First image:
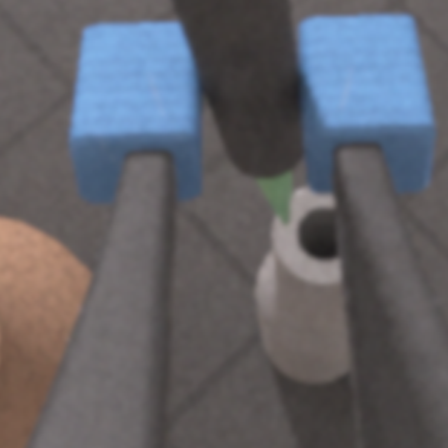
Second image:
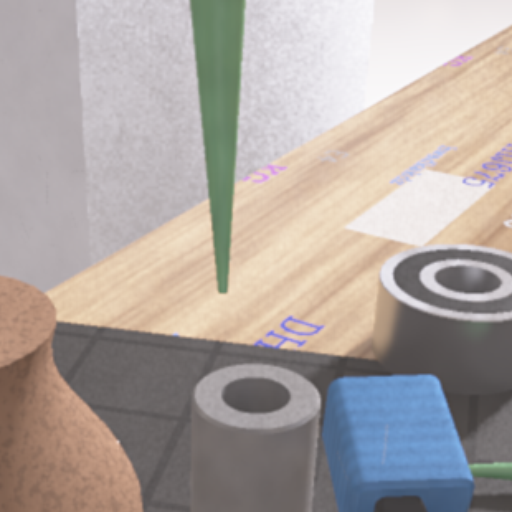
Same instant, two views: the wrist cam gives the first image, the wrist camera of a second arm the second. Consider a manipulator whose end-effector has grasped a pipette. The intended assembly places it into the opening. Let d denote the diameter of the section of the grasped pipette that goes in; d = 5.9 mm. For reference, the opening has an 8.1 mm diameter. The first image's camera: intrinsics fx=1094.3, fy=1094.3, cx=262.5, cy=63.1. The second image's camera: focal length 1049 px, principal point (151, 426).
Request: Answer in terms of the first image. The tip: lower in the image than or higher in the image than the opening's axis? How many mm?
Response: Lower, 1.1 mm
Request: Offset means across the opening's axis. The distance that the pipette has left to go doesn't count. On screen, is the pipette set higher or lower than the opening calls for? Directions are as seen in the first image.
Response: lower
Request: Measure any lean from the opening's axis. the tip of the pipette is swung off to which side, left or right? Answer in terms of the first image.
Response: right
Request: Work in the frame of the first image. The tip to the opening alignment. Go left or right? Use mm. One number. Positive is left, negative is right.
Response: -5.5
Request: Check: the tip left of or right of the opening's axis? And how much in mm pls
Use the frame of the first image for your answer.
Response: Left, 5.5 mm
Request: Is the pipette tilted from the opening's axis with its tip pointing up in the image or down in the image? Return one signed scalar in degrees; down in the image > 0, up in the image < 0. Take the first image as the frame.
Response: 0
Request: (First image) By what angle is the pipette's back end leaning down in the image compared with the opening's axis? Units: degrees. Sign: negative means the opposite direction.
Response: 0
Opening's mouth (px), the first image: (324, 233)
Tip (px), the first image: (285, 221)
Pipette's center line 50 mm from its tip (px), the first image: (252, 83)
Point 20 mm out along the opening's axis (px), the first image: (328, 194)
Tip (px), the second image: (222, 291)
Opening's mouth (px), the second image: (255, 395)
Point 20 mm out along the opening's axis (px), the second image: (262, 234)
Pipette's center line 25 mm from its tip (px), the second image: (218, 65)
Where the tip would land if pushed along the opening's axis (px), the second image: (221, 377)
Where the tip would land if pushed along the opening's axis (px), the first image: (286, 241)
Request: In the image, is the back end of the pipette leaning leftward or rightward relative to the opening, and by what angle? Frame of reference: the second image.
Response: Leftward, 2°
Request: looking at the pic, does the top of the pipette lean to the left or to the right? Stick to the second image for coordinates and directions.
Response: left
